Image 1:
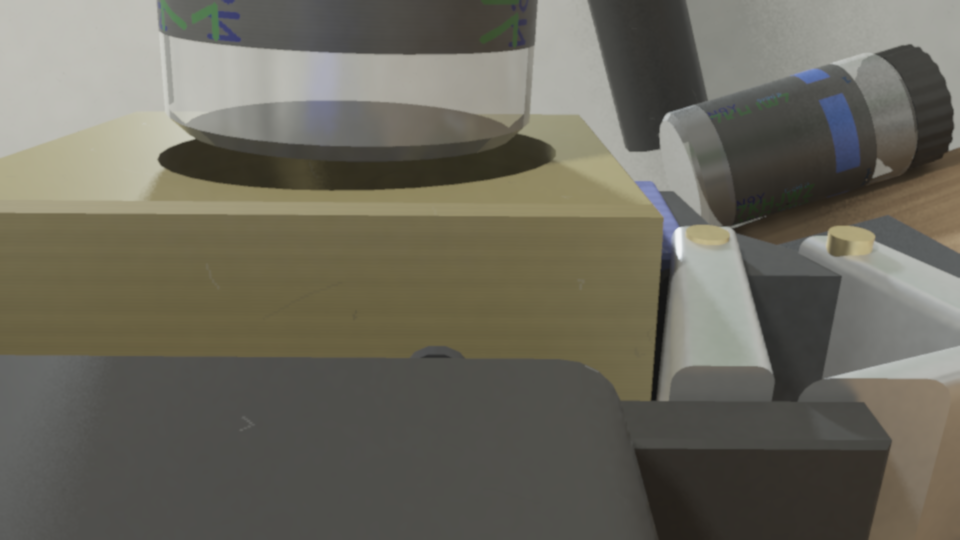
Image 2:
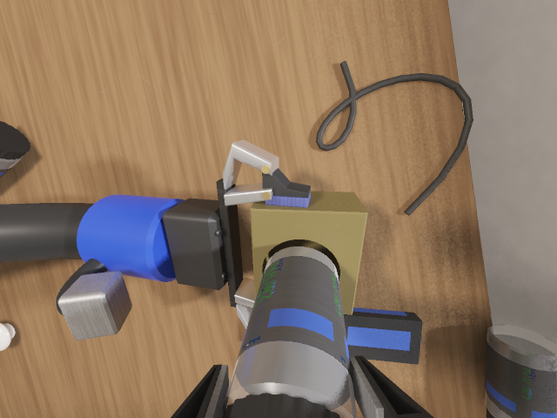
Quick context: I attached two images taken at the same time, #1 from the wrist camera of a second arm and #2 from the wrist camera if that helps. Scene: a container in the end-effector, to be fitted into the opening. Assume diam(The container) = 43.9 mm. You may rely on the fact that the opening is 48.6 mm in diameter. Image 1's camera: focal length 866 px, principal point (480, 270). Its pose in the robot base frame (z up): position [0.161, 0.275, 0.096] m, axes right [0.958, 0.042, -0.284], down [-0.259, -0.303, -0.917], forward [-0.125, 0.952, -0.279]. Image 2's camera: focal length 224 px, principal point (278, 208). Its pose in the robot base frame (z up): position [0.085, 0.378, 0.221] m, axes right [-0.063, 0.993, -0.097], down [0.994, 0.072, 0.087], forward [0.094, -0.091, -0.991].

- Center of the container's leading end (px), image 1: (353, 125)
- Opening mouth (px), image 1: (362, 148)
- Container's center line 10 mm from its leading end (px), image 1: (353, 43)
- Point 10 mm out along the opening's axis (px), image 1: (359, 67)
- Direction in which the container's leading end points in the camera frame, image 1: [-0.05, 0.94, 0.34]
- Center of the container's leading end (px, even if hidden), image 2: (300, 274)
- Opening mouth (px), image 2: (300, 273)
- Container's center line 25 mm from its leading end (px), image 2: (297, 307)
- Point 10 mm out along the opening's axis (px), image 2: (300, 284)
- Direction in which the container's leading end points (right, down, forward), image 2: [0.15, -0.41, 0.90]
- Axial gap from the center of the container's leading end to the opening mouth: 3 mm
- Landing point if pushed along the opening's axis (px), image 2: (300, 271)
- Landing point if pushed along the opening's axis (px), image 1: (354, 148)

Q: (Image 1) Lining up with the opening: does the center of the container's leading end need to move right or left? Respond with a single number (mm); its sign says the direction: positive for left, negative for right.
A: -1

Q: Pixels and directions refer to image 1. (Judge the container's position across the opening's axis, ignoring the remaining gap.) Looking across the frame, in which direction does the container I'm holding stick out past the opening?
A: To the left.

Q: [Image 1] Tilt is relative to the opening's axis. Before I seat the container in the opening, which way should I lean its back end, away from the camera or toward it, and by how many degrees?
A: Away from the camera, by 2 degrees.

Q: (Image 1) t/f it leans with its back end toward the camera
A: true

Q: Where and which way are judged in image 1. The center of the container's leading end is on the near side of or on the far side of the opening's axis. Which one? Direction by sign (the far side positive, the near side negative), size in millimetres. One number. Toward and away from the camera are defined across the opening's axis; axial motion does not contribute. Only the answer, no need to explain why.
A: 0

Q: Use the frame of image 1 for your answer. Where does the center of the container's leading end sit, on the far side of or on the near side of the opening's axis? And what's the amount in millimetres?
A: 0 mm
